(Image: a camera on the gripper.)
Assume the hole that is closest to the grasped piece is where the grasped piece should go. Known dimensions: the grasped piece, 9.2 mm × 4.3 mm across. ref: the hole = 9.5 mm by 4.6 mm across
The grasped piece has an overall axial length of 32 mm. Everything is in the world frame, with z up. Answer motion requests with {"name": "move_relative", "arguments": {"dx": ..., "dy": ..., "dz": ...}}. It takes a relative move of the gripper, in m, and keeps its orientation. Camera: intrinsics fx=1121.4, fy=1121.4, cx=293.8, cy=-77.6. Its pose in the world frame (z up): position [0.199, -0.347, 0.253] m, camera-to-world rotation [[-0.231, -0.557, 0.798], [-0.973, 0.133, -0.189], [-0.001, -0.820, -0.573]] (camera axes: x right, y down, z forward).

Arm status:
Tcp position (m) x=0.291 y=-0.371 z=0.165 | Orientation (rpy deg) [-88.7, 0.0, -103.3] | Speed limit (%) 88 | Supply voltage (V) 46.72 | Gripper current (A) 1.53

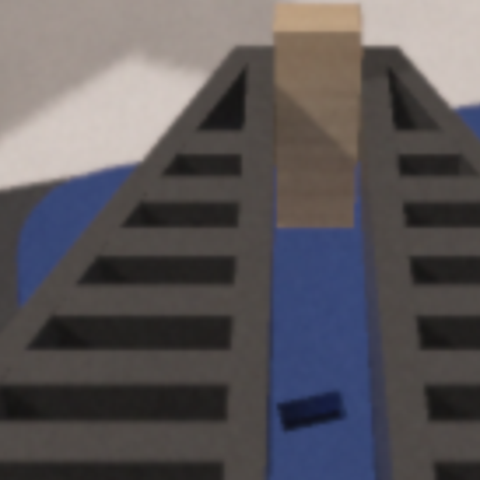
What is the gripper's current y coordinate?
-0.371 m
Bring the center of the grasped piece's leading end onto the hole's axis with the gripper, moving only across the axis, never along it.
{"name": "move_relative", "arguments": {"dx": 0.000, "dy": 0.000, "dz": 0.000}}
